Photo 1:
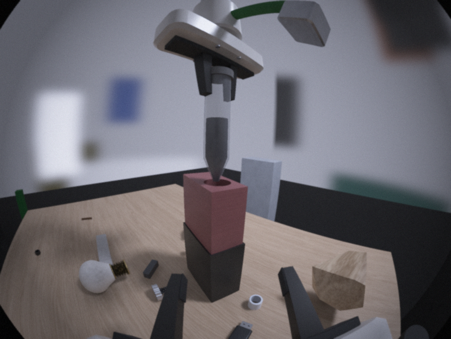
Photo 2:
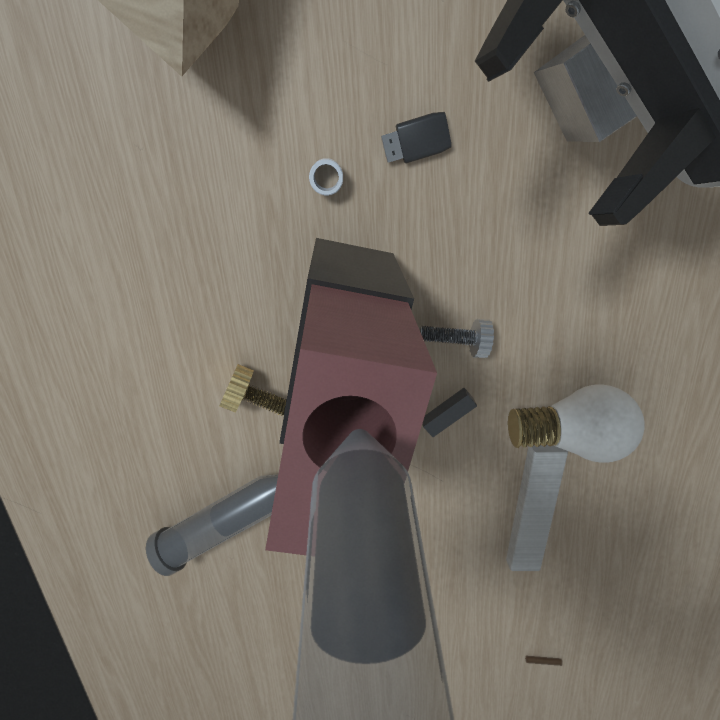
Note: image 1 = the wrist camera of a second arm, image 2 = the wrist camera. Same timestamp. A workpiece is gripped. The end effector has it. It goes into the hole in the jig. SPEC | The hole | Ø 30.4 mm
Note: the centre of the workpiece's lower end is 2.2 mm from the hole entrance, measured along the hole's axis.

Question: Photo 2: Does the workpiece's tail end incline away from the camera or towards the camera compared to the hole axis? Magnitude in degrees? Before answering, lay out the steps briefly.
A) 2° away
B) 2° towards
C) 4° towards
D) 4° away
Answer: If it were straight, the workpiece would be seen about 33° from end-on
It's seen about 35° from end-on
Its tail end leans 35 - 33 = 2° away from the camera, so its tip points towards the camera
So: A
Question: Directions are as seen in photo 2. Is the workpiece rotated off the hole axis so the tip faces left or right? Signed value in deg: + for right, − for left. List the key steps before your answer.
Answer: Tip at (359, 438)
50 mm back along its center line: (365, 564)
If it were straight, that would be at (367, 557)
The difference has a component of 2.7 px left
At about 4.37 px/mm, that's 2.7 / 4.37 = 0.6 mm
Its tail end leans asin(0.6 / 50) = 1° that way, so its tip points right
So: 1
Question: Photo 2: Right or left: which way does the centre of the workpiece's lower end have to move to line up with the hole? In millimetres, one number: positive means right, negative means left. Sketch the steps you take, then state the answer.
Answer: Tip at (359, 438), hole at (349, 437)
Gap along the axis ≈ 2.2 mm
Pushed straight in, it lands at (359, 434)
Its miss has a component of 9.7 px right
Scale that way ≈ 3.11 px/mm
Offset = 9.7 / 3.11 = 3.1 mm
So: -3.1
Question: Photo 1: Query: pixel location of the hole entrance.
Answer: (217, 182)
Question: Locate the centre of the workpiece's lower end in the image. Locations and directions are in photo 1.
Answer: (216, 180)
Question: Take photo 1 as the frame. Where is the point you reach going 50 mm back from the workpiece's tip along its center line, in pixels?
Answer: (216, 133)
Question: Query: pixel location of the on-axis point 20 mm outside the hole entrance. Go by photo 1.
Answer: (218, 164)
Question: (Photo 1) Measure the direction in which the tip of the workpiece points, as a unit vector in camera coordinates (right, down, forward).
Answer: [-0.02, 0.99, 0.14]
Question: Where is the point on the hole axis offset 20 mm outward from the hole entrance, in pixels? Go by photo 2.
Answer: (351, 475)
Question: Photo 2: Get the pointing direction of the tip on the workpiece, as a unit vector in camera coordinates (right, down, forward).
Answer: [-0.03, -0.44, 0.90]
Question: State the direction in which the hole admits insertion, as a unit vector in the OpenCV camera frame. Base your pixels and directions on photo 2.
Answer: [-0.04, -0.40, 0.91]
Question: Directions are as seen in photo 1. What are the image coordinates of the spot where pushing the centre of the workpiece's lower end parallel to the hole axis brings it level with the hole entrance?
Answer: (215, 182)
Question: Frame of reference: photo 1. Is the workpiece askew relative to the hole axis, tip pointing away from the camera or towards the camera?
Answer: Towards
